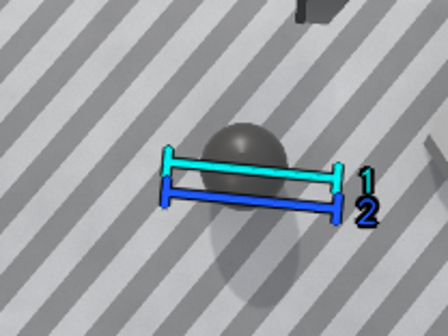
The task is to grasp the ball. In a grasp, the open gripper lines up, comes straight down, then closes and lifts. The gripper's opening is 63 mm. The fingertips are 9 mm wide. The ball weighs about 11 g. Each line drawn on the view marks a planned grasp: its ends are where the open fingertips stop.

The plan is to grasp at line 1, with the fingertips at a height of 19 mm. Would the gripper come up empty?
No.
